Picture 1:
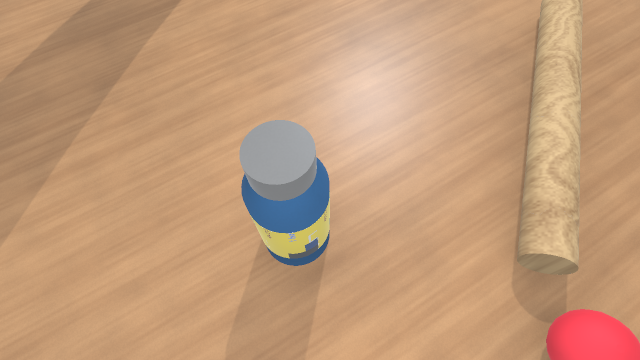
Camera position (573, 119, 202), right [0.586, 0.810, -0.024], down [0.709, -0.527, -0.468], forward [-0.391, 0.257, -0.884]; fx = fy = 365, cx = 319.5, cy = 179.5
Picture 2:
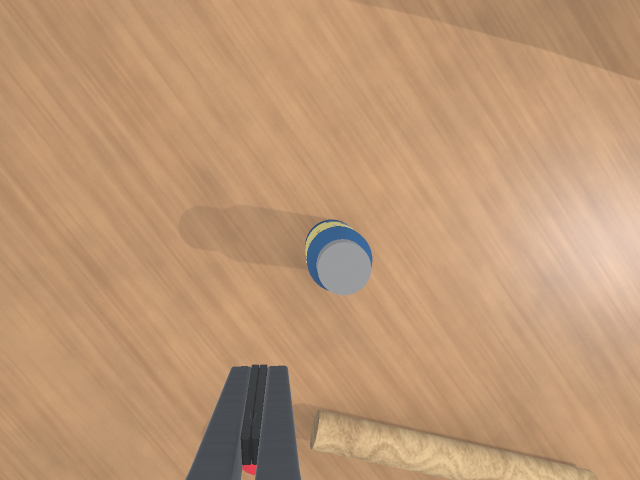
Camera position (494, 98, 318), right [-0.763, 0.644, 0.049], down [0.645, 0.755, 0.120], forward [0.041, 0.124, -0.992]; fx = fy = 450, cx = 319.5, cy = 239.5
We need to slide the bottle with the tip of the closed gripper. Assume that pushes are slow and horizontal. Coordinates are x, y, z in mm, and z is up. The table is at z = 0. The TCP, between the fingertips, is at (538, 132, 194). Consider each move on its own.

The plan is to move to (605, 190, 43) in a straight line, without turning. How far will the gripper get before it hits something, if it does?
All the way

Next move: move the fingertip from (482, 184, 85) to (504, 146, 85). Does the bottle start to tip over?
Yes.

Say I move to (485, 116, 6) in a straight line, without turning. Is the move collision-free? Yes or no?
No
